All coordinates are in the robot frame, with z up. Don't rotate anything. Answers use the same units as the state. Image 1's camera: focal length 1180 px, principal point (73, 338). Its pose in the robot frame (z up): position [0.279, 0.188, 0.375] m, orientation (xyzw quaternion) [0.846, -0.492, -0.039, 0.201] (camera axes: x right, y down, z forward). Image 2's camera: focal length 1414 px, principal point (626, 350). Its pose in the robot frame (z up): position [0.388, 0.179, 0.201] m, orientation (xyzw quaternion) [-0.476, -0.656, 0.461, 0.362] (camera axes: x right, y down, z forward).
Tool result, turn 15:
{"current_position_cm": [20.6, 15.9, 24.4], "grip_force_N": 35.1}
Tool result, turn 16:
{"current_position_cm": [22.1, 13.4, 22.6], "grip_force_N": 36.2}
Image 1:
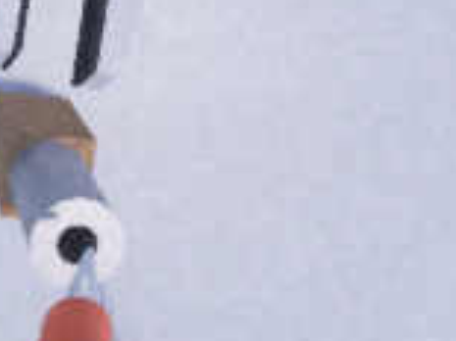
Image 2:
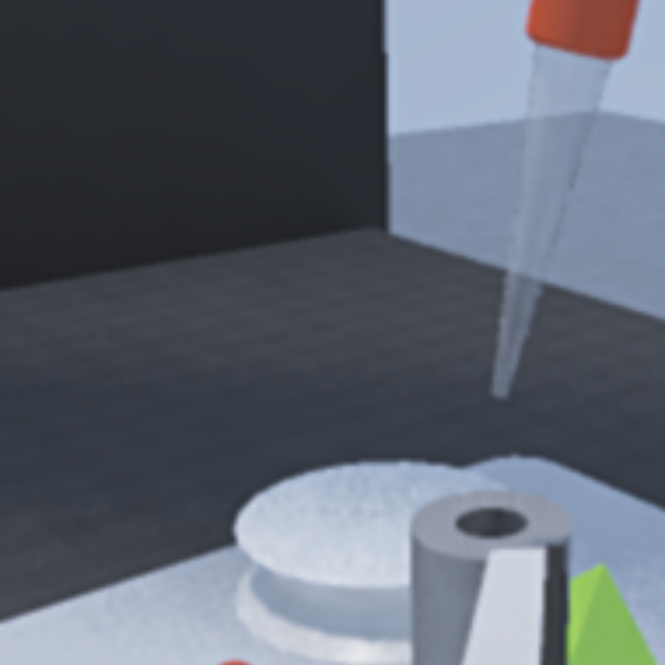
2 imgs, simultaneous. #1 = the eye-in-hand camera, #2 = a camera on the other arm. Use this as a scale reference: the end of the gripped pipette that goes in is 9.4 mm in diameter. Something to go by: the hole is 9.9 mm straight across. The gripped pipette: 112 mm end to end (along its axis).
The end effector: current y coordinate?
13.4 cm
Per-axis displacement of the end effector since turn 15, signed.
[1.5, -2.5, -1.8]
